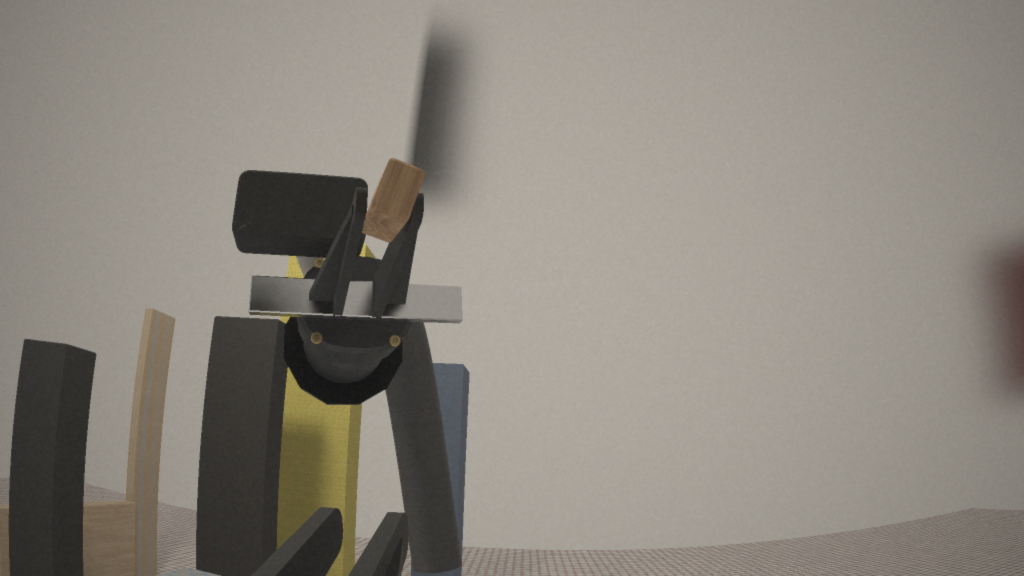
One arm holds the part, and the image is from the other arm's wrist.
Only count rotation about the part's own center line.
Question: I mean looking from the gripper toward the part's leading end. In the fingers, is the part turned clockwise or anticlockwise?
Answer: anticlockwise

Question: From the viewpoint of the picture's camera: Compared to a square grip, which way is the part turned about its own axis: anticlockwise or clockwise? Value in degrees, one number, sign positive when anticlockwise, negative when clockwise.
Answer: -17

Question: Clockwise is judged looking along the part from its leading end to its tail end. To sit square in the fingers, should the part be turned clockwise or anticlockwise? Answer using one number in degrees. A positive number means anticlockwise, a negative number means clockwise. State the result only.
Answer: 17
